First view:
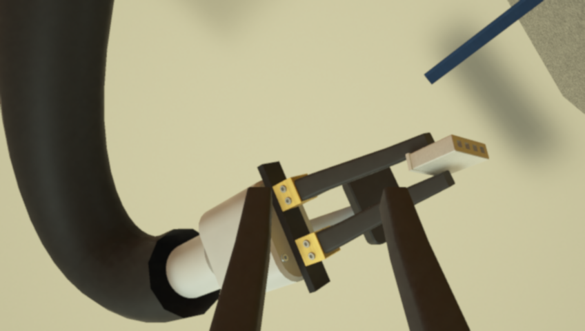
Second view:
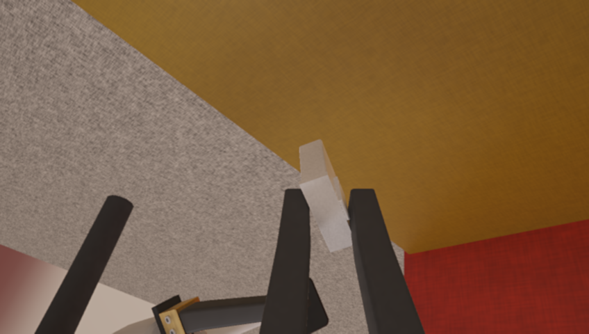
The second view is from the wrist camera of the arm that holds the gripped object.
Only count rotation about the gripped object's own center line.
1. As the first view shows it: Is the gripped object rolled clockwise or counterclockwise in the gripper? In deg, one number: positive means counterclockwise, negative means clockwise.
-21.6

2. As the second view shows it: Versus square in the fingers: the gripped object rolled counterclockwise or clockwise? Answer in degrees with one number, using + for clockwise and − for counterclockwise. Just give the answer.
-21.6

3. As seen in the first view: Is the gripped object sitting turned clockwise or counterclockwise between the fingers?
Clockwise

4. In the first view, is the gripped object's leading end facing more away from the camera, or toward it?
Toward
